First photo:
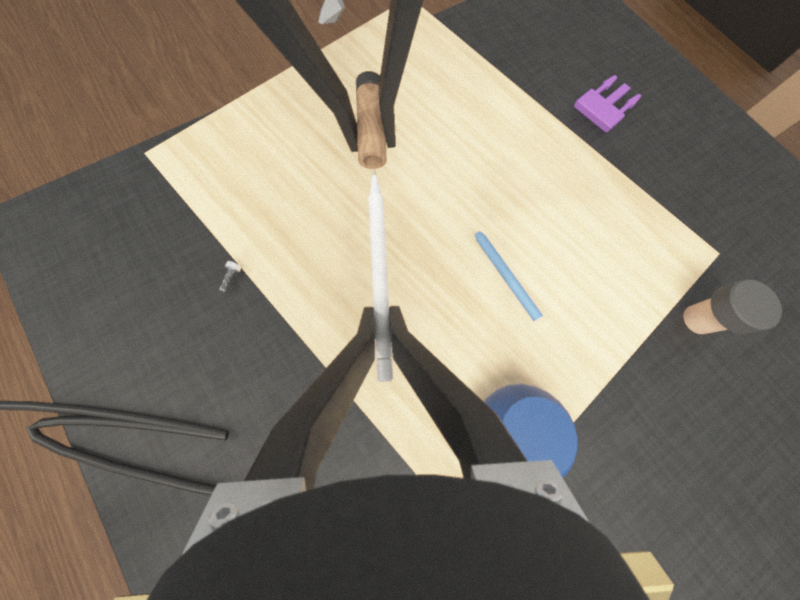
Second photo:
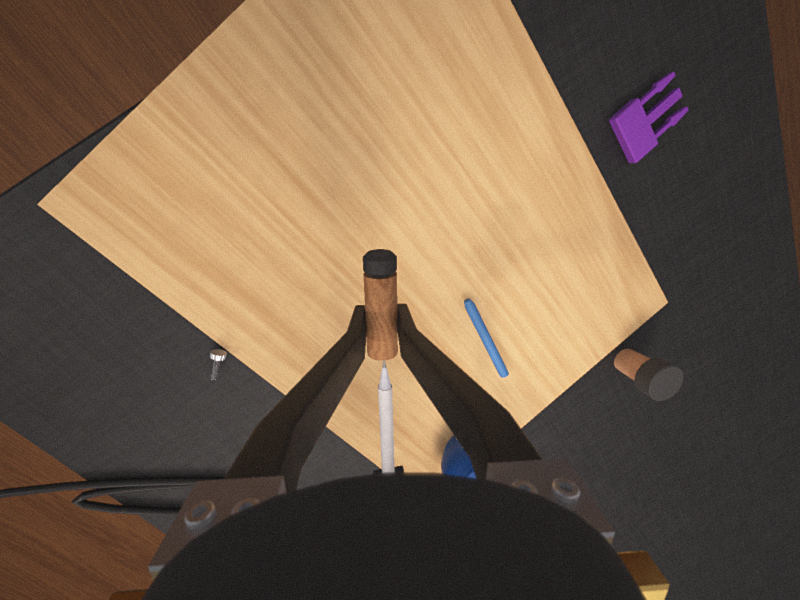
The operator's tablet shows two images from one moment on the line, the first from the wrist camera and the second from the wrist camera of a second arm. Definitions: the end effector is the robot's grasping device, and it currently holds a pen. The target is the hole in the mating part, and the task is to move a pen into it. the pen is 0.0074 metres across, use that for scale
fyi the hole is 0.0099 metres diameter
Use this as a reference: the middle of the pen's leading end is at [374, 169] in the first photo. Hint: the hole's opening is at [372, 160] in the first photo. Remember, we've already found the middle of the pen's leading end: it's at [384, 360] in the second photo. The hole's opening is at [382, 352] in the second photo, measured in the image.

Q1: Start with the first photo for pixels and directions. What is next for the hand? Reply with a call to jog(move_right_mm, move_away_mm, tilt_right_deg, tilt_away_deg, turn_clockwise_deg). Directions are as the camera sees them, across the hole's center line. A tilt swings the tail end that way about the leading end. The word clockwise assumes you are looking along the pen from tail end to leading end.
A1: jog(-0.7, -0.2, 0, 0, 0)
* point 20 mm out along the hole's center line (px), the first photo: [374, 195]
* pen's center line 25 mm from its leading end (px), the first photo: [376, 213]
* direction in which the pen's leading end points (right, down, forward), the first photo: [-0.06, -0.98, 0.21]
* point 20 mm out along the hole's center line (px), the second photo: [383, 385]
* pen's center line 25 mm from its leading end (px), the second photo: [385, 400]
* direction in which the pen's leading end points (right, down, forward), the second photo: [-0.01, -0.92, -0.39]
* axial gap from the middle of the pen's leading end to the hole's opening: 5 mm
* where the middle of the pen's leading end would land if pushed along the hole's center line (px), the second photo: [383, 351]
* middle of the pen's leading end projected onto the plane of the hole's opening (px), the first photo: [373, 161]

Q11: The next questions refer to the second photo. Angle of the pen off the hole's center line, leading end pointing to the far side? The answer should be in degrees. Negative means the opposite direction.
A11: 0.0
